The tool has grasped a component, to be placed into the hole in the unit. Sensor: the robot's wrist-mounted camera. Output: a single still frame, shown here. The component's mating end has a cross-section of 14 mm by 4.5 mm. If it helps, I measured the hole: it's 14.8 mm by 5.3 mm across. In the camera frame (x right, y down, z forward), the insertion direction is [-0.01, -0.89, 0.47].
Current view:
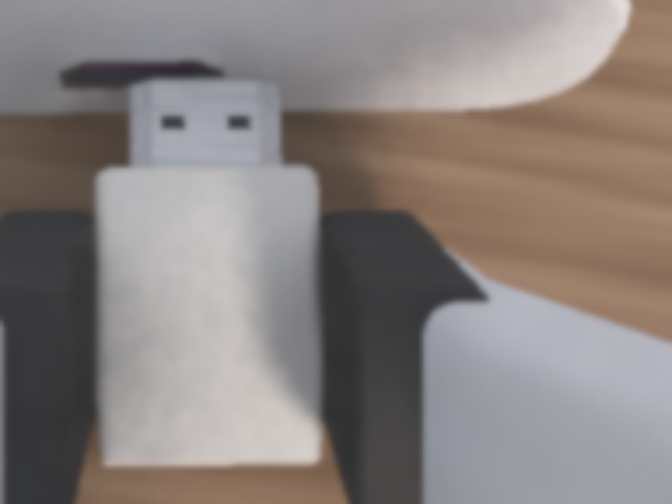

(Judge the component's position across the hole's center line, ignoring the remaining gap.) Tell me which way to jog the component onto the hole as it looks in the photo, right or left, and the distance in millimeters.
Left, 6.0 millimeters
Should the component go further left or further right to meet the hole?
left
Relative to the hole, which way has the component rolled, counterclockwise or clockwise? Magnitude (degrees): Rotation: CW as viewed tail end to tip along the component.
0°
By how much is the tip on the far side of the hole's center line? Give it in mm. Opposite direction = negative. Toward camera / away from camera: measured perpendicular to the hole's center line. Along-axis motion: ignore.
-1.7
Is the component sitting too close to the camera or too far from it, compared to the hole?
Too close
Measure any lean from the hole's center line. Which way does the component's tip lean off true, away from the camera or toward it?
Toward
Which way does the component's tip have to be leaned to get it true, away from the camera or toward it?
Away
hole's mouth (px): (142, 74)
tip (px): (204, 84)
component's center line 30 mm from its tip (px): (209, 411)
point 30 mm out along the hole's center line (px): (140, 388)
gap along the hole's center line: 1.9 mm
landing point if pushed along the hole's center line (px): (204, 66)
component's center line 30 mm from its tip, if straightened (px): (209, 405)
